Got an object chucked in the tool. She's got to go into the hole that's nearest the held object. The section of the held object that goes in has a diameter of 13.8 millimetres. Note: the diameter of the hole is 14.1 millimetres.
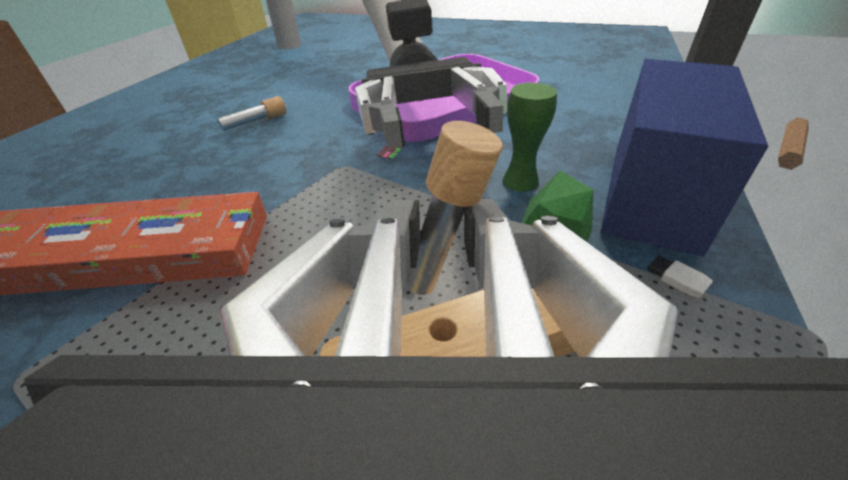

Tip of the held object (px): (419, 283)
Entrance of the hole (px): (443, 329)
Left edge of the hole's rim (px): (429, 329)
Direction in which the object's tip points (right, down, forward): [-0.25, 0.73, 0.63]
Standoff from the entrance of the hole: 35.7 mm
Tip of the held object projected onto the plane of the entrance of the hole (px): (422, 330)
